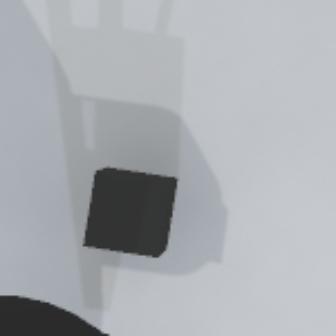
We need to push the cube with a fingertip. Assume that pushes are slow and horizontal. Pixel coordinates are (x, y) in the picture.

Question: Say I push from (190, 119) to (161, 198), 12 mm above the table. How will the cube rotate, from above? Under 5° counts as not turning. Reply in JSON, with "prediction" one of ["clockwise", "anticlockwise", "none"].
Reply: {"prediction": "clockwise"}

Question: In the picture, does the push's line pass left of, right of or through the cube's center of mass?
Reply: Right of it

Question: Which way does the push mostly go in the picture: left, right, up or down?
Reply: down
